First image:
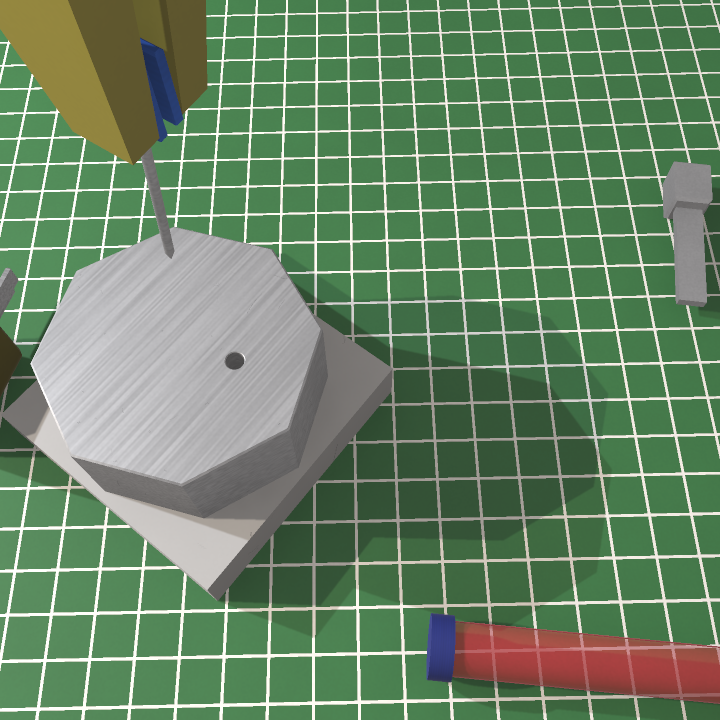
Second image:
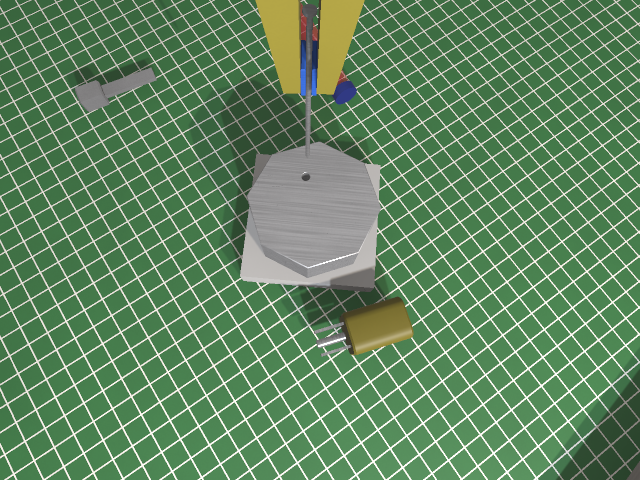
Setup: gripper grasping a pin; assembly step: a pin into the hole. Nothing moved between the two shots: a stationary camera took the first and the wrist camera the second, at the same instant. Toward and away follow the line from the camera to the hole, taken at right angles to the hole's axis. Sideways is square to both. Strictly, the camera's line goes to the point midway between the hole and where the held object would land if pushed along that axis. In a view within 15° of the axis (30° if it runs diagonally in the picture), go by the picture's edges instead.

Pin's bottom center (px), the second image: (307, 158)
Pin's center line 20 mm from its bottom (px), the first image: (158, 205)

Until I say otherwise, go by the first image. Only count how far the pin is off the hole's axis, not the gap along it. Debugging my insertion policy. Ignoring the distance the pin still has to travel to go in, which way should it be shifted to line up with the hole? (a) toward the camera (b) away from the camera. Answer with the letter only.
a

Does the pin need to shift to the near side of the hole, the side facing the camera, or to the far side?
near
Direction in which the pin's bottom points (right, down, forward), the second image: [-0.04, 0.39, 0.92]
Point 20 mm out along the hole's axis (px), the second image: (305, 160)

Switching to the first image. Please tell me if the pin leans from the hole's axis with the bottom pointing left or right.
Left

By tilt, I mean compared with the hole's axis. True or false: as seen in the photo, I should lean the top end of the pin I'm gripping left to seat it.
True
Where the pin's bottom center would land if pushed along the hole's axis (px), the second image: (307, 191)
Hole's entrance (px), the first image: (234, 360)
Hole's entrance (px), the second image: (305, 176)

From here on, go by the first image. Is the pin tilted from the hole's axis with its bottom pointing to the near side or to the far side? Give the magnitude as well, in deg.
6 degrees to the far side

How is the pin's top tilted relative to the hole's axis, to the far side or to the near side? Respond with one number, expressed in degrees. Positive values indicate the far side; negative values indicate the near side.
-6
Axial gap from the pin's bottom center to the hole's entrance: 40 mm
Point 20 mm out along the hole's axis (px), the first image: (221, 322)
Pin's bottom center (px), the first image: (171, 258)
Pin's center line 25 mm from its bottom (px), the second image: (308, 123)
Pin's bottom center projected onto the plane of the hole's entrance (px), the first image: (206, 346)
